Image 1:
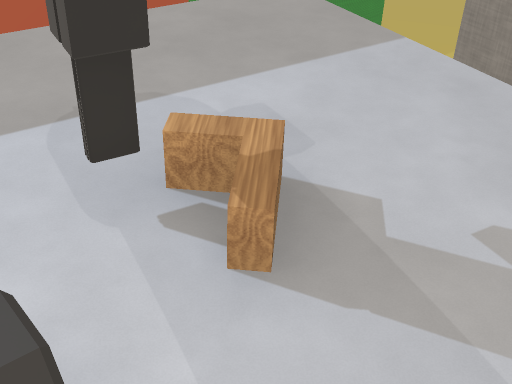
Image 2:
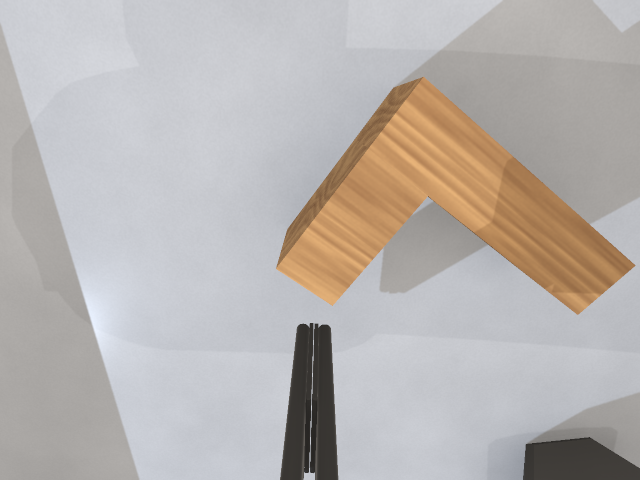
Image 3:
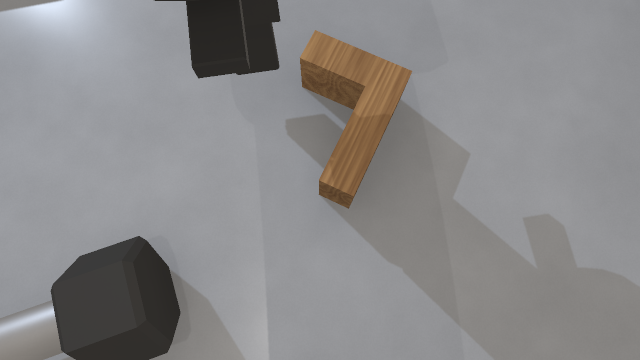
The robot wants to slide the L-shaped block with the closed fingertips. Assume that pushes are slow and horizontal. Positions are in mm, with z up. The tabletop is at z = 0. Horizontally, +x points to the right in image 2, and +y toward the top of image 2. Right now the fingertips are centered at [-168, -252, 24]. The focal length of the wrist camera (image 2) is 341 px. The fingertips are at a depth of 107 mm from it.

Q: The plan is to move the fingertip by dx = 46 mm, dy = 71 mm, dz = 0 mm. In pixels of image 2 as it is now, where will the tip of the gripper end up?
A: [499, 115]

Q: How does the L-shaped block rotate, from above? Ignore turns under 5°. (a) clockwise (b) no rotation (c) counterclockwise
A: a

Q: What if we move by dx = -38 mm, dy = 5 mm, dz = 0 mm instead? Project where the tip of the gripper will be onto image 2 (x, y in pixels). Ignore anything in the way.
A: [189, 341]

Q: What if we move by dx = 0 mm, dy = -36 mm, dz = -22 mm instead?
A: [314, 391]

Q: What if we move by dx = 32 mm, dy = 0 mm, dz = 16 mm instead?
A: [429, 394]

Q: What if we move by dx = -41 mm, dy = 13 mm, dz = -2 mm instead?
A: [179, 315]

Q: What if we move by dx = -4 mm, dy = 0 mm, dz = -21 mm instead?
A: [304, 317]

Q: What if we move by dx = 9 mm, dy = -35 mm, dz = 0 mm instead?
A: [340, 437]

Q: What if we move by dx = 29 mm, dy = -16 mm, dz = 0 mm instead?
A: [399, 394]
